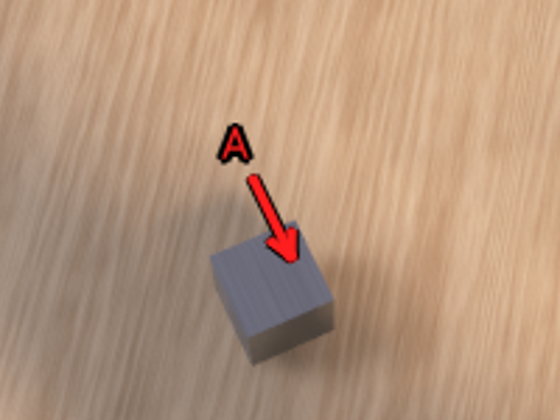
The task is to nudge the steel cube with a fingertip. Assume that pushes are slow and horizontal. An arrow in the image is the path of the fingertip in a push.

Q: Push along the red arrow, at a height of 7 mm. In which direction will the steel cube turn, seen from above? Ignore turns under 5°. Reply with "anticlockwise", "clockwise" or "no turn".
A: clockwise

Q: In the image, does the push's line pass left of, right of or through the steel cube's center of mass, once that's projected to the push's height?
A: Right of it

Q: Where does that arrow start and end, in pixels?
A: From (253, 178) to (291, 256)
